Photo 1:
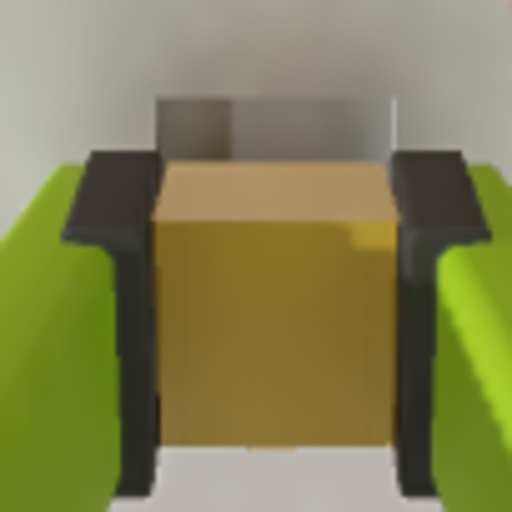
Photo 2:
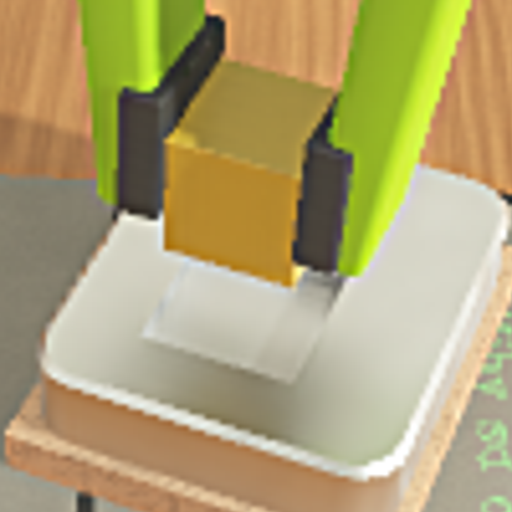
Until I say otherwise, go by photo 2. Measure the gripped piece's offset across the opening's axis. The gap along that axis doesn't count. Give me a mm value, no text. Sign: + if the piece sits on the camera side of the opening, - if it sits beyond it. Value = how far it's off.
-0.9
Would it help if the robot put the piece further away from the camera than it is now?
No
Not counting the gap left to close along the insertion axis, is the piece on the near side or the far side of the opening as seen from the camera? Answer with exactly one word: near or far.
far
